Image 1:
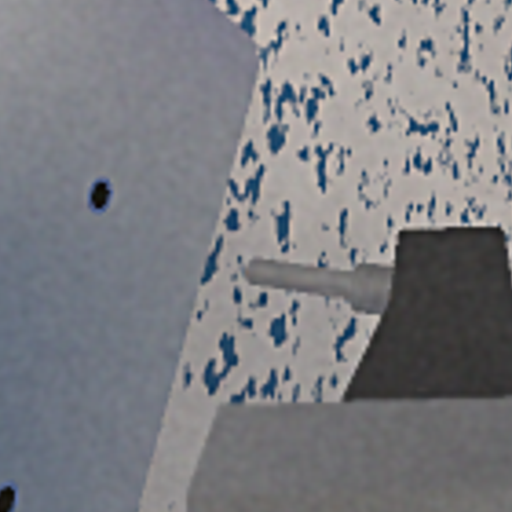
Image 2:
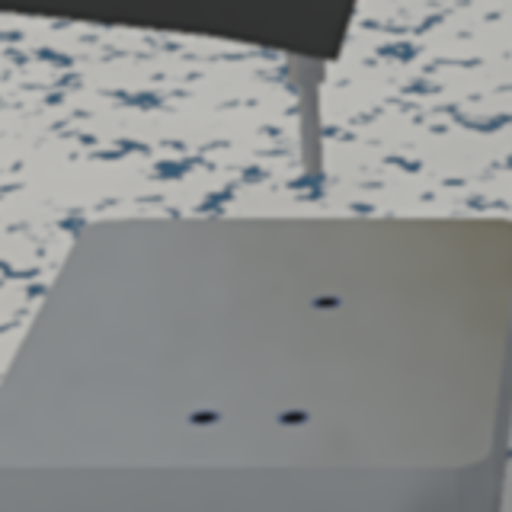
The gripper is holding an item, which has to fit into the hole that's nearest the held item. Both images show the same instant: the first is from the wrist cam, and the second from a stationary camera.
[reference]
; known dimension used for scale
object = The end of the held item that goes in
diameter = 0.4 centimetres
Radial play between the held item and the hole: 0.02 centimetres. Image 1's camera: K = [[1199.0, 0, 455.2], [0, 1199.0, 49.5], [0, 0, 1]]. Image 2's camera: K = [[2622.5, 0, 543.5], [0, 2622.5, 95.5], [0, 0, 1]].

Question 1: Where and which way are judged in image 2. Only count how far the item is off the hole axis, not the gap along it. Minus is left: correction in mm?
1.1 mm

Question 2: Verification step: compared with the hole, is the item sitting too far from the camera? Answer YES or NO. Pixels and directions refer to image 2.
NO

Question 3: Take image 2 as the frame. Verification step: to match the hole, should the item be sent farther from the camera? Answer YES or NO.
YES
